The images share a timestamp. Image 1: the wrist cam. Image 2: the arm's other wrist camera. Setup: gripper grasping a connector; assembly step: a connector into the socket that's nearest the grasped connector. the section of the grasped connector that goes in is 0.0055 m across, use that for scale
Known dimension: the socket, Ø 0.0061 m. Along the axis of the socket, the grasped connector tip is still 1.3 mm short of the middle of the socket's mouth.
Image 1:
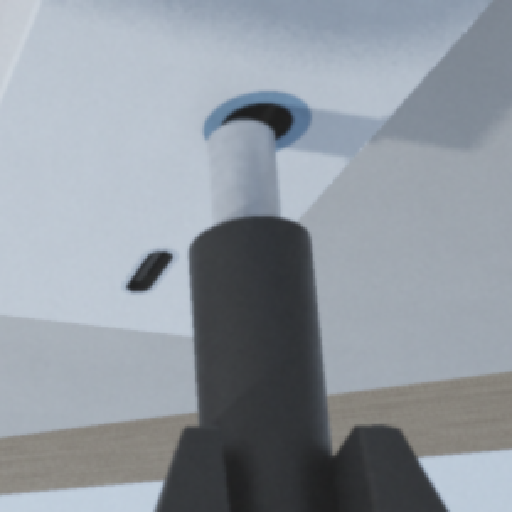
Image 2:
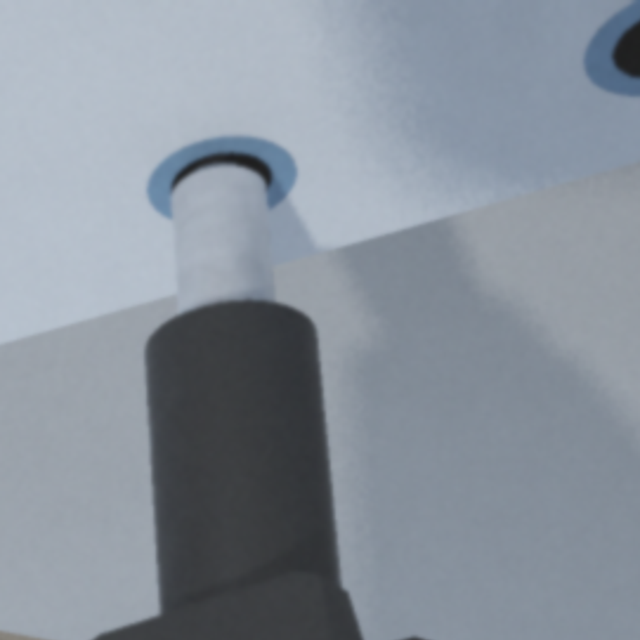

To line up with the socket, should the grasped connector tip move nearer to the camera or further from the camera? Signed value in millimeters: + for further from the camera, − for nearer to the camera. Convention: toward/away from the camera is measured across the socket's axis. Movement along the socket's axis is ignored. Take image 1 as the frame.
+1.0
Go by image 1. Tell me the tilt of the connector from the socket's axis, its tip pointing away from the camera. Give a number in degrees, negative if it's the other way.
0.0
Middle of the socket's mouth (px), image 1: (256, 124)
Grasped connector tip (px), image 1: (239, 133)
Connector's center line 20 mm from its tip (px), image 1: (257, 349)
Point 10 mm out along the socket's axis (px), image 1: (265, 228)
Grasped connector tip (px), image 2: (217, 183)
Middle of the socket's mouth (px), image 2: (221, 182)
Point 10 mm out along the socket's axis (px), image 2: (232, 326)
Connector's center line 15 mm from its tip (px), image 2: (234, 408)
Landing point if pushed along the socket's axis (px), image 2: (215, 165)
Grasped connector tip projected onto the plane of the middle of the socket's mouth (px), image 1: (238, 120)
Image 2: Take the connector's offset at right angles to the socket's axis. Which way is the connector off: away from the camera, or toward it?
toward
